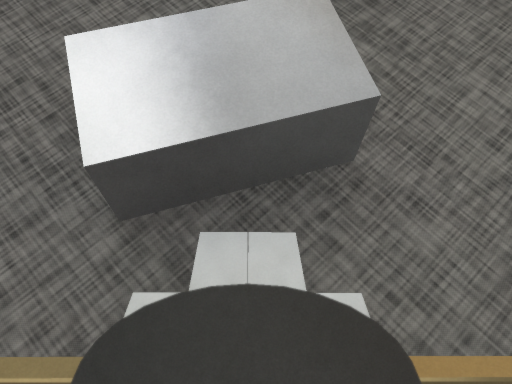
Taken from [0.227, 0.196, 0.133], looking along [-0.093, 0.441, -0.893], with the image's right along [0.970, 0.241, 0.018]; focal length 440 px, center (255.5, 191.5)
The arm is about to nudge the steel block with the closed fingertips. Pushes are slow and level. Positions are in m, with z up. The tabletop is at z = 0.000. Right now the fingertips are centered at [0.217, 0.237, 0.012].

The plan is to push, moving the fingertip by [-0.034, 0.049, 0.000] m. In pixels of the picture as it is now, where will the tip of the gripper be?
[186, 96]

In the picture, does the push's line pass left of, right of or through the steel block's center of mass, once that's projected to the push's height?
Left of it

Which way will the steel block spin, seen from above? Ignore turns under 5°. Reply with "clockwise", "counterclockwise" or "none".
clockwise

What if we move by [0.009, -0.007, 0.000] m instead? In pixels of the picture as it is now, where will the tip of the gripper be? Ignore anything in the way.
[273, 280]

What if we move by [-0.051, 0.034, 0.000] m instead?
[126, 120]

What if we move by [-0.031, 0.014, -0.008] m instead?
[165, 196]
